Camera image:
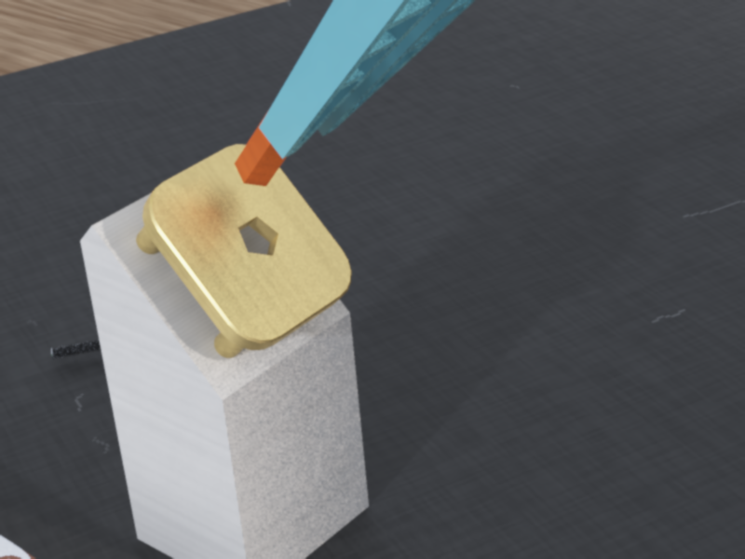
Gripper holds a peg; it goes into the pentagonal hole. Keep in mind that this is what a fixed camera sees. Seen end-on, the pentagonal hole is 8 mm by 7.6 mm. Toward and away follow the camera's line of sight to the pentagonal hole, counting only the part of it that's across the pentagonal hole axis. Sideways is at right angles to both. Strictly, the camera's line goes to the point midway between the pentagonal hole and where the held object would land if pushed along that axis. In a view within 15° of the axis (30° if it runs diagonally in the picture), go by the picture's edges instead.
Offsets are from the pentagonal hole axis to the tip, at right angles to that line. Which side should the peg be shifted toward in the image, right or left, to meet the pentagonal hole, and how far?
Right, 8.6 mm
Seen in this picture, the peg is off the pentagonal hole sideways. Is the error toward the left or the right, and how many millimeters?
Toward the left, 8.6 mm
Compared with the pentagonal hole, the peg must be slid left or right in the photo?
Right
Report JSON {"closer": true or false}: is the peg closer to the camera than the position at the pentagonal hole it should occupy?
{"closer": false}
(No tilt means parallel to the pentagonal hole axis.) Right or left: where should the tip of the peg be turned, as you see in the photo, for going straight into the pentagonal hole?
left
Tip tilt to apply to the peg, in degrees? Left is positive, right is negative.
+5°
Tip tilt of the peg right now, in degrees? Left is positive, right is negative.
-5°
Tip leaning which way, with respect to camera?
Toward the camera.
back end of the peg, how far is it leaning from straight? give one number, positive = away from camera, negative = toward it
+2°
